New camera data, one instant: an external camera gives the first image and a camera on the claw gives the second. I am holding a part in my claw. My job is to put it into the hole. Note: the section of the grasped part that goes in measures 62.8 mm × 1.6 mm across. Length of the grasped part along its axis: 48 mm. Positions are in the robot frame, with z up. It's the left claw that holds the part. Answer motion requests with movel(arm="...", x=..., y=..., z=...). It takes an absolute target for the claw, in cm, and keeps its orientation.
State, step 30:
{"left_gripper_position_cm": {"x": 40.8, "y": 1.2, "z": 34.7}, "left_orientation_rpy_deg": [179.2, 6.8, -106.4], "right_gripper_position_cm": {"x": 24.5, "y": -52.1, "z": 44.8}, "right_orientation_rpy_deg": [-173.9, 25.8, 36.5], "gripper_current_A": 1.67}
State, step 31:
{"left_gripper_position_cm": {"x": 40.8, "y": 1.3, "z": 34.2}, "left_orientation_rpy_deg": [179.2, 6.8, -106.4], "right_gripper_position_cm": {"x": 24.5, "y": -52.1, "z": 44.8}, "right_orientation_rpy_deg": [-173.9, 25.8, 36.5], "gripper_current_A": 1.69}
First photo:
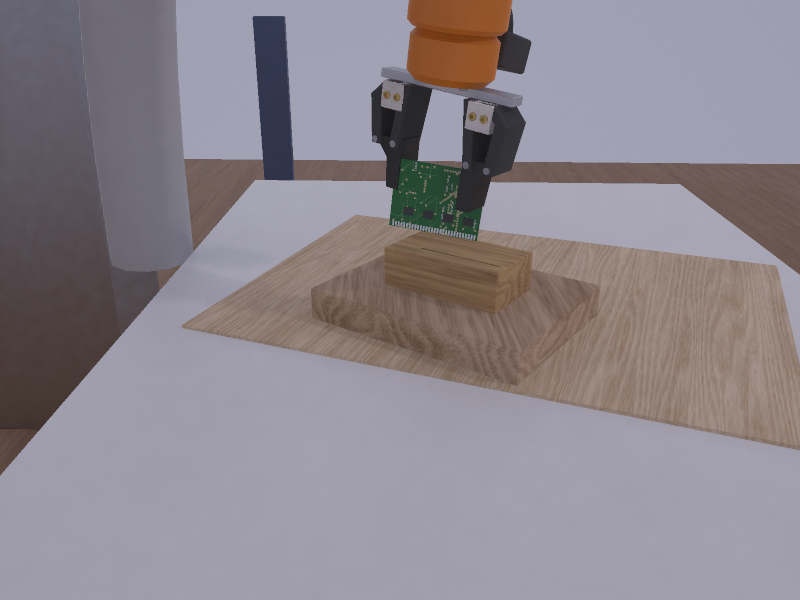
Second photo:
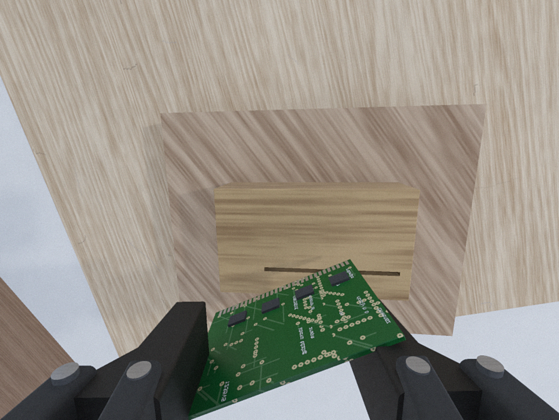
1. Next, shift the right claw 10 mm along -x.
movel(arm="right", x=23.5, y=-52.1, z=44.8)

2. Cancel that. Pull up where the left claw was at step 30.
{"x": 40.8, "y": 1.2, "z": 34.7}

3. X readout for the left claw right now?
40.8 cm
